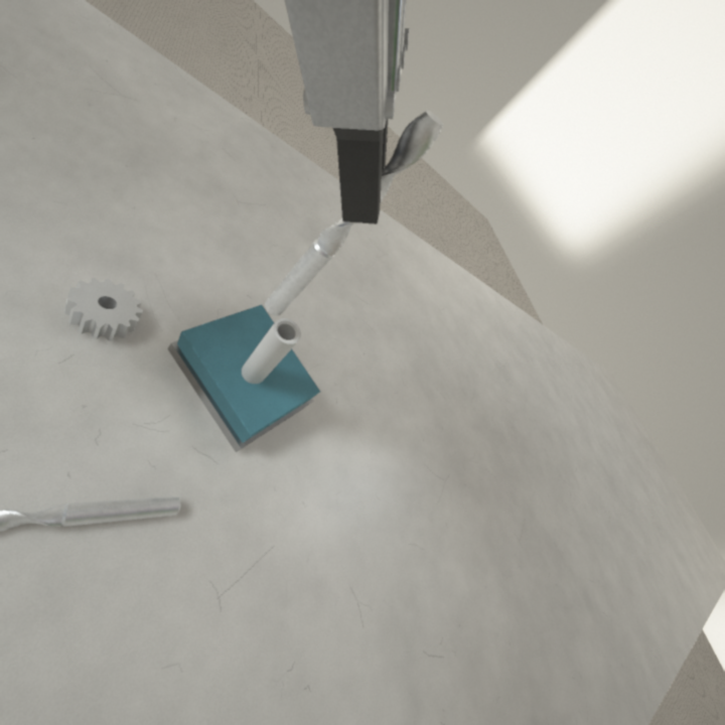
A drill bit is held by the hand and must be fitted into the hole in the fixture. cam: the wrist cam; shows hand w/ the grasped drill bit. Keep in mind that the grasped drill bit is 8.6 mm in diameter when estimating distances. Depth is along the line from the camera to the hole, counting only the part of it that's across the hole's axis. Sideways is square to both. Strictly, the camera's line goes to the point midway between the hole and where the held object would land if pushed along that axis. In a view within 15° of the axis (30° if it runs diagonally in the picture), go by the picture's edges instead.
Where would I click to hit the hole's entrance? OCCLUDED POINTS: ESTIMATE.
(287, 330)
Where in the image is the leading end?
(273, 308)
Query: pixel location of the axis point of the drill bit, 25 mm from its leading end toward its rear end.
(301, 275)
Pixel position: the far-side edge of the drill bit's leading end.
(276, 304)
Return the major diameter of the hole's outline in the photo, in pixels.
20
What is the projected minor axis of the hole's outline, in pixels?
15
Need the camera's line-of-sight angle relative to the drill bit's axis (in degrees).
43
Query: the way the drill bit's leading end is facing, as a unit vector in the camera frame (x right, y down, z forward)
[-0.62, 0.42, 0.67]
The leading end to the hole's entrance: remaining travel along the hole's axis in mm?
10.6 mm
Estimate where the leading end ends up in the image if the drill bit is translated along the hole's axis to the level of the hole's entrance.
(265, 320)
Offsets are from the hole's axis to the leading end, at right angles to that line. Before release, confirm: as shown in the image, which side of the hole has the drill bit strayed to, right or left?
Left
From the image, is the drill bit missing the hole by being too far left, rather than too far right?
Yes
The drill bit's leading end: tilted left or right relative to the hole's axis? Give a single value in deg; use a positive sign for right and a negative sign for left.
-4
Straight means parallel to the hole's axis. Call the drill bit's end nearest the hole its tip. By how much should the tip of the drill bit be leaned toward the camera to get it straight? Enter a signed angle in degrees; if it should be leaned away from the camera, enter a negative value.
-4°
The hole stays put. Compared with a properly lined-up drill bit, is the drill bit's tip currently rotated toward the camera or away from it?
The tip is rotated 4° toward the camera.
